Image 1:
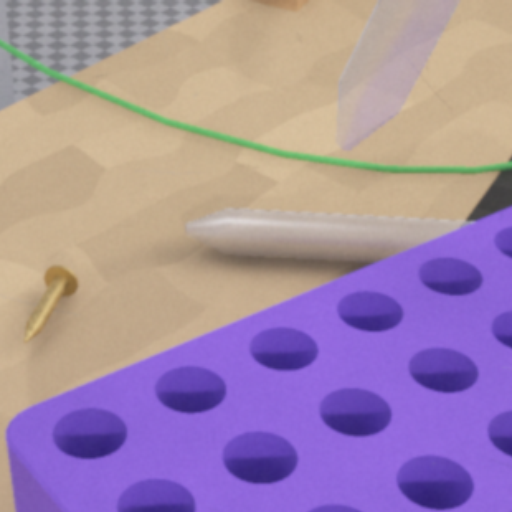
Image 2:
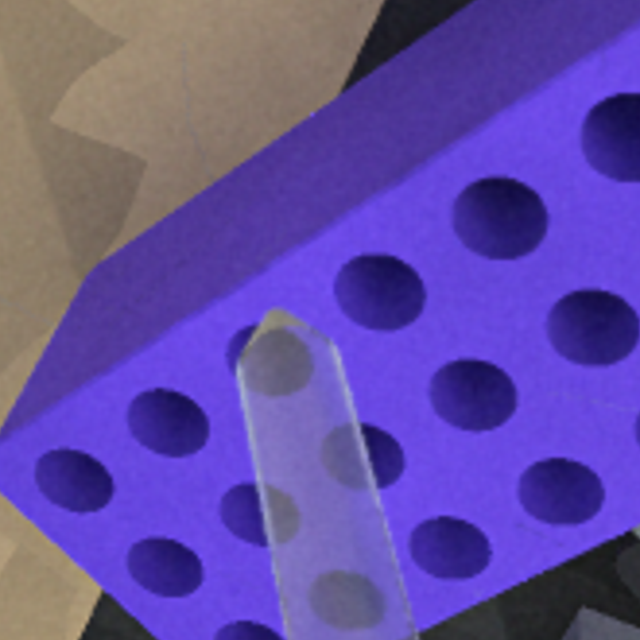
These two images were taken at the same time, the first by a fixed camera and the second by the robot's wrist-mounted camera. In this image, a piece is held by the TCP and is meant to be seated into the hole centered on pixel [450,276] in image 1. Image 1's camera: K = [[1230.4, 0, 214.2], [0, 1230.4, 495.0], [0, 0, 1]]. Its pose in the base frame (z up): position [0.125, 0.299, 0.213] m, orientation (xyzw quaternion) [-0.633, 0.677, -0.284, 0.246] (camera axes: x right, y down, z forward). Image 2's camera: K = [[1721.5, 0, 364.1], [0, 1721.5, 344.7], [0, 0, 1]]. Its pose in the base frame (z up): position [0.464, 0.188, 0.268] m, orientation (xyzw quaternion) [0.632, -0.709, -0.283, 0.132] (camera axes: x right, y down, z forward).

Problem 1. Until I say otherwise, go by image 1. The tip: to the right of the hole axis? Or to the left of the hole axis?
left
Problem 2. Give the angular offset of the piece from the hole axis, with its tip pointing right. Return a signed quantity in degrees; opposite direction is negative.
-19.4
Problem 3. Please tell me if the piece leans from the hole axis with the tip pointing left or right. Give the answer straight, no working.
left
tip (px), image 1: (343, 145)
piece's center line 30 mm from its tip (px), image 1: (413, 10)
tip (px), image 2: (277, 317)
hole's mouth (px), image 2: (499, 219)
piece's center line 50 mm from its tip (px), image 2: (336, 570)
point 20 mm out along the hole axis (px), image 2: (483, 295)
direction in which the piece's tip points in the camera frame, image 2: [-0.17, -0.56, 0.81]
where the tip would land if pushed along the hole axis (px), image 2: (320, 204)
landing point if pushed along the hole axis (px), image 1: (329, 267)
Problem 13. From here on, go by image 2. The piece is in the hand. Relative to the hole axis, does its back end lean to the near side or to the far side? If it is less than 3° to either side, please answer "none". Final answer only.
near side
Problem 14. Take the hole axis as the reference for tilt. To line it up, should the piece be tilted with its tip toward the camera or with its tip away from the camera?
Tilt it 5.3° with its tip toward the camera.
